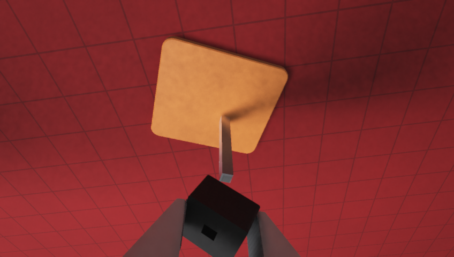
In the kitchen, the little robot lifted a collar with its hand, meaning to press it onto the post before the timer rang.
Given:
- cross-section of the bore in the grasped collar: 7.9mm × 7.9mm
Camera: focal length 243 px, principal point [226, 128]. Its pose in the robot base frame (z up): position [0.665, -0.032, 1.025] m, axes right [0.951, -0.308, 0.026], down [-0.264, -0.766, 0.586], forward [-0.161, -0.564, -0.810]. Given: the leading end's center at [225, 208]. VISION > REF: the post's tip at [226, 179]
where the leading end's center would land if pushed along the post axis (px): [224, 180]

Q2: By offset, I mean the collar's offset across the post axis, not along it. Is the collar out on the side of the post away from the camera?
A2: Yes

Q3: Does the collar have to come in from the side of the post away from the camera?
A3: Yes

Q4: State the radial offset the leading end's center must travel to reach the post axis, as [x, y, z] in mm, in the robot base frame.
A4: [1.5, 1.0, 0.0]
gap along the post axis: 20.6 mm

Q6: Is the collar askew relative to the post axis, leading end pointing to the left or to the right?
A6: right

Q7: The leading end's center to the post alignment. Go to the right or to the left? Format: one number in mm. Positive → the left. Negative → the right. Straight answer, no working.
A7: -1.1

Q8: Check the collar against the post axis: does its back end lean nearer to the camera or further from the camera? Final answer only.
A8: nearer

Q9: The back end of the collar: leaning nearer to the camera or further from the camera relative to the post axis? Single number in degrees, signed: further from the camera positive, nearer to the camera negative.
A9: -10

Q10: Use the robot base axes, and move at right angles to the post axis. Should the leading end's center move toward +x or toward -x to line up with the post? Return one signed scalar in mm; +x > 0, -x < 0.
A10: 1.5
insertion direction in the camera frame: [-0.03, -0.59, 0.81]
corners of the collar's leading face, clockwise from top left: [207, 173], [261, 205], [241, 240], [195, 209]
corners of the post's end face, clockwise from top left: [223, 175], [231, 176], [229, 182], [220, 181]

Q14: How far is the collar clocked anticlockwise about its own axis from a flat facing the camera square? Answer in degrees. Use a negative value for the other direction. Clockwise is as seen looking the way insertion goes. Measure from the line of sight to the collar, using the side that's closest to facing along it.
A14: 6
